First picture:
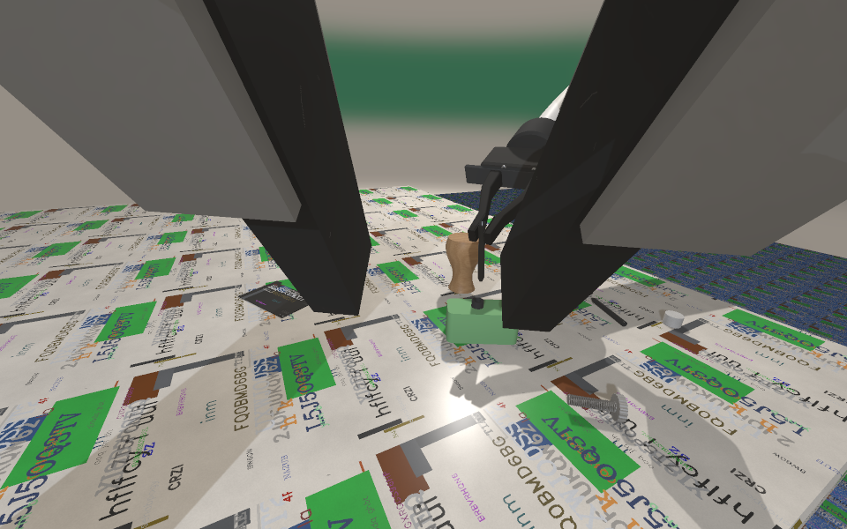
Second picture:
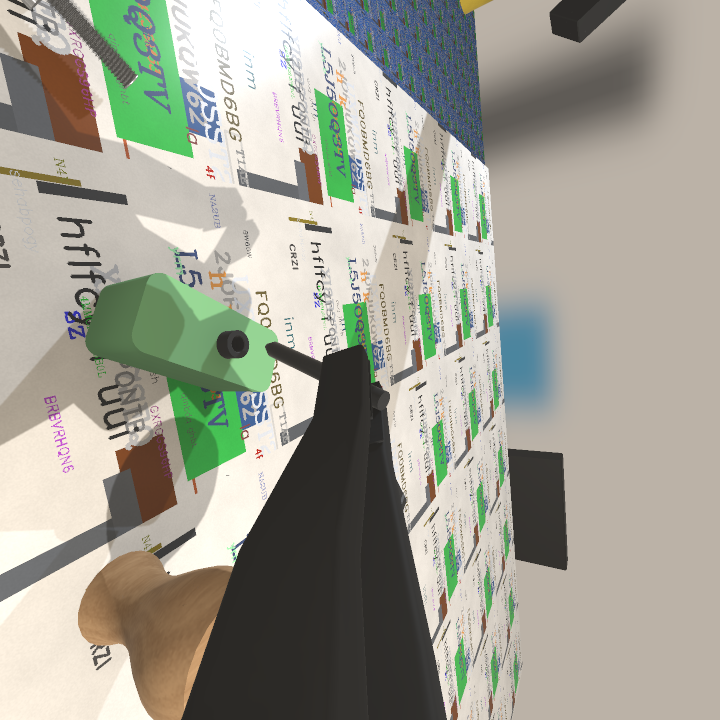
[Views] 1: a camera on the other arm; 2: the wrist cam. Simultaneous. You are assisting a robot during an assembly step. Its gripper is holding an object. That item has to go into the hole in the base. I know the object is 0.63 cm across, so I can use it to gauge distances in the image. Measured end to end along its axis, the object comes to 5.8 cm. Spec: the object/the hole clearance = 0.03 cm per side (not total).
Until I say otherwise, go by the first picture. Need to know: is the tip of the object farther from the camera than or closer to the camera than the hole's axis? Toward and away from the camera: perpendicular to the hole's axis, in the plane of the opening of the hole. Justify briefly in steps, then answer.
The first picture: leading end at [480, 281], hole at [477, 300]
The second picture: leading end at [267, 346], hole at [238, 344]
Let g be the gap along the axis, d the offset away from the first picture's camera, and s the offset to the right in the first picture
s ≈ 1.1 mm
In the first picture it looks 18.1 mm out along the axis: 0.88 g + 0.47 d = 18.1
In the second picture it looks 1.8 mm across the axis (down is positive): 0.84 d - 0.54 s = 1.8
Solving: g = 19.0 mm, d = 2.8 mm
Answer: Farther

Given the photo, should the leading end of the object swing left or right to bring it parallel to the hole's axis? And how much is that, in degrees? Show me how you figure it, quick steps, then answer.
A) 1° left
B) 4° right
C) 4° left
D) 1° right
Leading end at [480, 281]
50 mm back along its center line: [482, 229]
If it were straight, that would be at [485, 231]
The difference has a component of 3.7 px left
At about 1.09 px/mm, that's 3.7 / 1.09 = 3.4 mm
Its tail end leans asin(3.4 / 50) = 4° that way, so its leading end points right
Answer: C

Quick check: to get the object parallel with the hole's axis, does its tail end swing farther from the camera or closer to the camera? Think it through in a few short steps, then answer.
If it were straight, the object would be seen about 65° from end-on
It's seen about 86° from end-on
Its tail end leans 86 - 65 = 21° farther from the camera, so its leading end points closer to the camera
Answer: Closer

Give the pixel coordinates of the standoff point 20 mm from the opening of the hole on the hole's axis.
[479, 281]

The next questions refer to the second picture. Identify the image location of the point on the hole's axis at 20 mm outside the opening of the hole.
[273, 341]

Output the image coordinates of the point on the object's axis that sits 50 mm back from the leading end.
[364, 392]

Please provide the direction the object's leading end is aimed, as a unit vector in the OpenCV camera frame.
[-0.75, -0.32, 0.58]

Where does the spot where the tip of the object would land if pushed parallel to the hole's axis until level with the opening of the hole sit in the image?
[234, 348]

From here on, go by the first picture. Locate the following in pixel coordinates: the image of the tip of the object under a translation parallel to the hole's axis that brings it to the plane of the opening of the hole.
[479, 299]
